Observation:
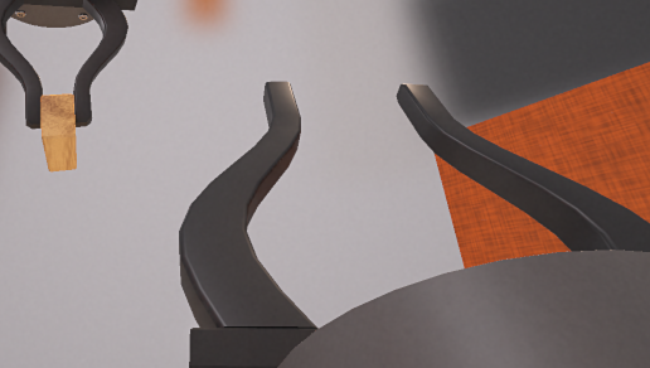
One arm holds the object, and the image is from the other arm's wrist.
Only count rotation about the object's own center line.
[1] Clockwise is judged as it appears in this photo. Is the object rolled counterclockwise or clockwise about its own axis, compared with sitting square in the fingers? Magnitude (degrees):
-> counterclockwise, 5 degrees
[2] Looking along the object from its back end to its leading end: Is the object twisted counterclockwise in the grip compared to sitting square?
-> no
